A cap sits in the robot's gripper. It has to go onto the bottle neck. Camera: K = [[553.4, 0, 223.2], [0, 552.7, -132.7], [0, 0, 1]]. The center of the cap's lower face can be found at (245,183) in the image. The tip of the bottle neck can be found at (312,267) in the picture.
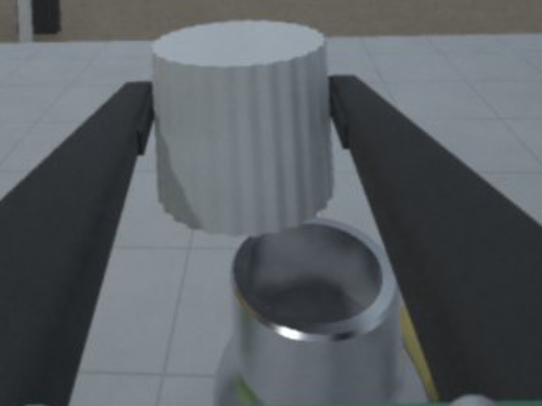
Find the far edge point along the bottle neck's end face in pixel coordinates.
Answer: (306,216)
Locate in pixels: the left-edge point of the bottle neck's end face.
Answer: (233,266)
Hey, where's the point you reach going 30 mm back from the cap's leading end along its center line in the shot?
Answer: (238,45)
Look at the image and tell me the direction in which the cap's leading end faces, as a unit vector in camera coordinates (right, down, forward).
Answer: [0.05, 1.00, -0.05]
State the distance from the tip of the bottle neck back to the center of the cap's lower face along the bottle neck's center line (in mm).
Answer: 11.4 mm
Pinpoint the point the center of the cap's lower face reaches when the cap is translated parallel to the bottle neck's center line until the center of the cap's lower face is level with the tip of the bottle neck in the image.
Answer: (247,234)
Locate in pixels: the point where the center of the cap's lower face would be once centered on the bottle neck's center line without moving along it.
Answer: (310,211)
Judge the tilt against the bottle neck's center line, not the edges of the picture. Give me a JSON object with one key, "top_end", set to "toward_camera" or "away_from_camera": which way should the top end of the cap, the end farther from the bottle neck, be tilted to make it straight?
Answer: {"top_end": "toward_camera"}
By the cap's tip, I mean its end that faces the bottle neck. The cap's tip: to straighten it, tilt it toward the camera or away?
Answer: Away, by 4°.
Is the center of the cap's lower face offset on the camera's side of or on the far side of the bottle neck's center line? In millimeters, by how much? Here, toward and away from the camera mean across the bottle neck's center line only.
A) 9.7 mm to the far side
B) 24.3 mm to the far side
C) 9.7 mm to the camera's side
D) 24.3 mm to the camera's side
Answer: A
